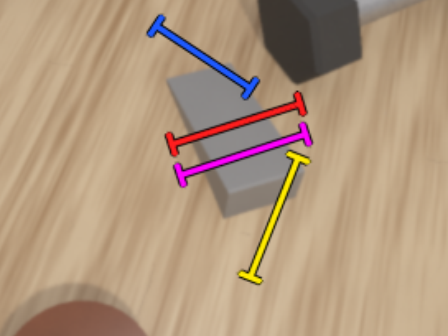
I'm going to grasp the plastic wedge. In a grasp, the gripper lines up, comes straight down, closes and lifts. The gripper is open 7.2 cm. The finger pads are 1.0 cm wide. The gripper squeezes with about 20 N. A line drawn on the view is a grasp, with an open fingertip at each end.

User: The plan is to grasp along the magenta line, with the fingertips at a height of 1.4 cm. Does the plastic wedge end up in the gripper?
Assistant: Yes.
